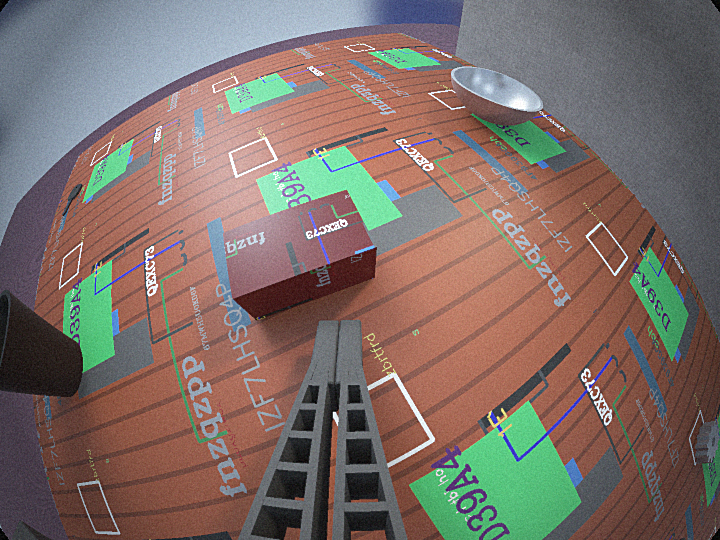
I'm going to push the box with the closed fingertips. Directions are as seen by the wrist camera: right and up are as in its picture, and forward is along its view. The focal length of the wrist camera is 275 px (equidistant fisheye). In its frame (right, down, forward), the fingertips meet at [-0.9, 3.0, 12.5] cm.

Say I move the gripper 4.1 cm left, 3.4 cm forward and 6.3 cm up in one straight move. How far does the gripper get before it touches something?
About 1.8 cm

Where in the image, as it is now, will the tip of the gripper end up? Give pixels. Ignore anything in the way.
[277, 216]

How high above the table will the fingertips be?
0.8 cm
